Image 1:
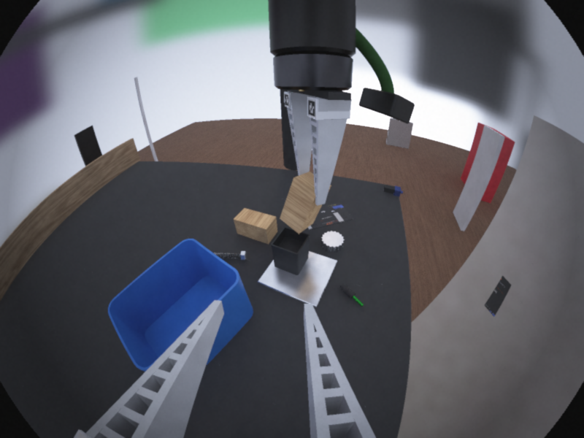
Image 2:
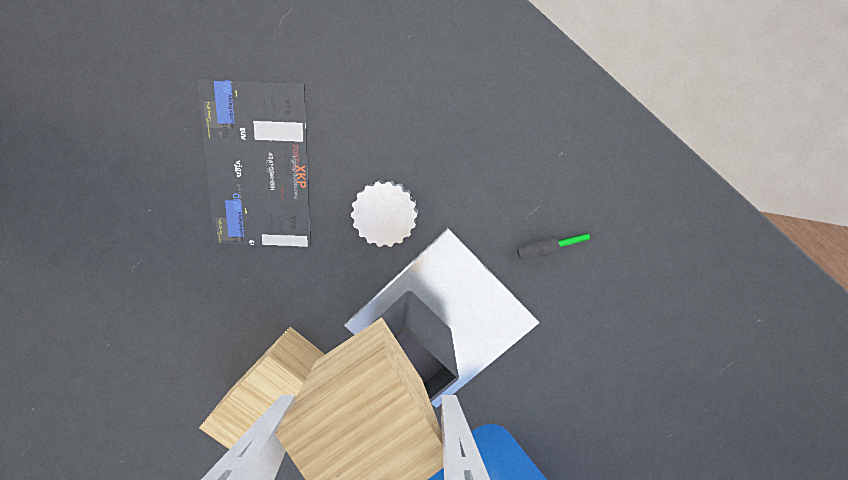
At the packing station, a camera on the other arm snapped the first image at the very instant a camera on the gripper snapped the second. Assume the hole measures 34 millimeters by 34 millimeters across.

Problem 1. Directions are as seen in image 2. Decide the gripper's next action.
Tilt the gripped insert's tail end 5 deg to the left and 17 deg away from the viewer, pivoting on its tip. Roll it 13 deg anticlockwise, as seen from its tail end. Move the gripped insert 16.0 mm to the right and 11.3 mm away from the viewer. Then push it straight in.
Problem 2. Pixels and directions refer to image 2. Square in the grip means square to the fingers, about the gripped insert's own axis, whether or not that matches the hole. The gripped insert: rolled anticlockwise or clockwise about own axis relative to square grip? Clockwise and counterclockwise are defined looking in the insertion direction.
Anticlockwise
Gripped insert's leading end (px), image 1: (296, 221)
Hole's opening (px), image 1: (290, 239)
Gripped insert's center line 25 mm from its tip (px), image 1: (302, 206)
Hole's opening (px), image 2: (405, 376)
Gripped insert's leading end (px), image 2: (369, 370)
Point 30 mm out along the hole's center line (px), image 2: (401, 423)
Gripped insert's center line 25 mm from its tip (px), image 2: (368, 393)
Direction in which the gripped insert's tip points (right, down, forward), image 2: [-0.14, 0.04, 0.99]
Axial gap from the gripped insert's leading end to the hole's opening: 15.5 mm
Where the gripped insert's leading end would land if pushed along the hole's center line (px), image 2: (374, 350)
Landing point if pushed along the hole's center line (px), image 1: (296, 229)
